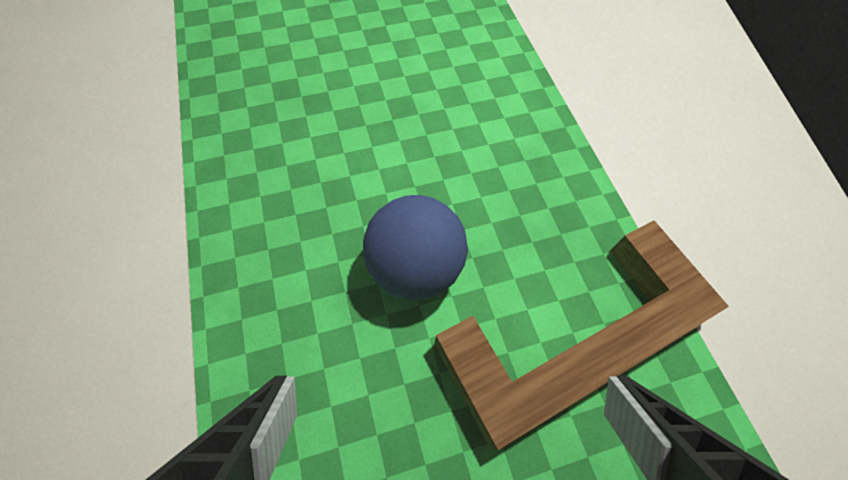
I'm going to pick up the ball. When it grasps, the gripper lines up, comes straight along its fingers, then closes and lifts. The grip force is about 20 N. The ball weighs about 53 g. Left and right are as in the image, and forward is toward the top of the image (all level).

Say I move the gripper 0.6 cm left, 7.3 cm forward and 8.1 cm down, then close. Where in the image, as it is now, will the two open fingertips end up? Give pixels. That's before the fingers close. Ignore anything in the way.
[343, 261] and [503, 262]

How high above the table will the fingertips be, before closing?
2.9 cm

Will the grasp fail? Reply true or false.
false
